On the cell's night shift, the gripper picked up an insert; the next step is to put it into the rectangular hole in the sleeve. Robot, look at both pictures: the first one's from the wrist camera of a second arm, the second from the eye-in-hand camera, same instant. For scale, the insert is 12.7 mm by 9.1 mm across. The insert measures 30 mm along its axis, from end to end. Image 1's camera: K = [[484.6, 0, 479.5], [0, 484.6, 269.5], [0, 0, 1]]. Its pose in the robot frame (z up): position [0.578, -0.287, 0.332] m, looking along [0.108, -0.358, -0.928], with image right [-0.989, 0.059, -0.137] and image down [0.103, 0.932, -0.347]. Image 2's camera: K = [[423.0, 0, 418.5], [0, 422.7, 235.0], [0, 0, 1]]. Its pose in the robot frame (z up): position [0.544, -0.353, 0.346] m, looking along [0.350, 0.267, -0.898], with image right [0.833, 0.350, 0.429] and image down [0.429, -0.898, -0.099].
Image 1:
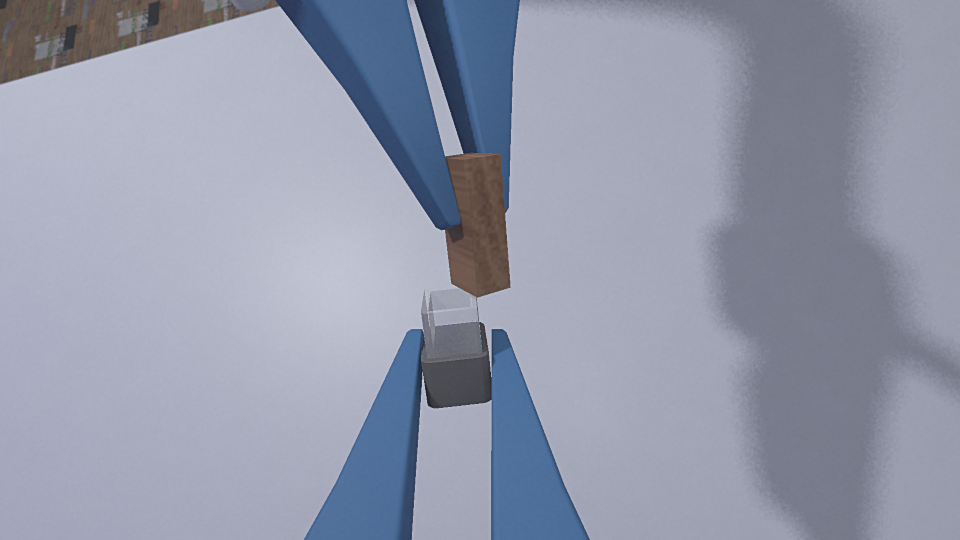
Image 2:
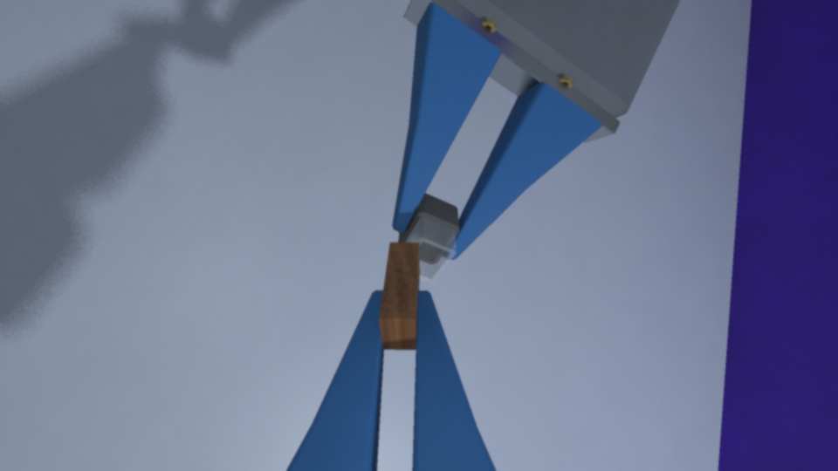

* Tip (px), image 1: (480, 285)
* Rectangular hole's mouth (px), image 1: (449, 297)
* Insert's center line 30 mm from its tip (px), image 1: (467, 158)
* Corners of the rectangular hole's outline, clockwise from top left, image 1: (430, 290), (468, 285), (470, 306), (427, 310)
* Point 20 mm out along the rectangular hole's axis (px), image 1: (439, 216)
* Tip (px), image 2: (405, 257)
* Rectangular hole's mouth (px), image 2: (427, 261)
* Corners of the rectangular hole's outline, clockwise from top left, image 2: (422, 242), (450, 253), (430, 280), (404, 270)
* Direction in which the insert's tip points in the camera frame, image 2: [0.03, -0.61, 0.79]
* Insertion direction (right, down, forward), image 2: [0.03, -0.61, 0.79]
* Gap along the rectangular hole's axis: 2 mm
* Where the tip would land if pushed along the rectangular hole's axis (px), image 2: (405, 253)
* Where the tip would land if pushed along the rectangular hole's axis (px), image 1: (480, 294)
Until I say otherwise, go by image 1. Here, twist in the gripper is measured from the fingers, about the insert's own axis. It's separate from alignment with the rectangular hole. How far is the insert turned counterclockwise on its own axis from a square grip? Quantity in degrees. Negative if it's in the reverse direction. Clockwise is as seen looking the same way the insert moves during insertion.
0
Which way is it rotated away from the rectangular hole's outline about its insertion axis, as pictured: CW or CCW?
CCW
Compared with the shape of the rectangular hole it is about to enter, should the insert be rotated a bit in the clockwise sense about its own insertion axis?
Yes
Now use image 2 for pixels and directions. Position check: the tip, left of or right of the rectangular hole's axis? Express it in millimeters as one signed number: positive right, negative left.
-7
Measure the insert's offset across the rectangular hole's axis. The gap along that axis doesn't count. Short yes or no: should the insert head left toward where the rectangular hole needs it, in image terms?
No
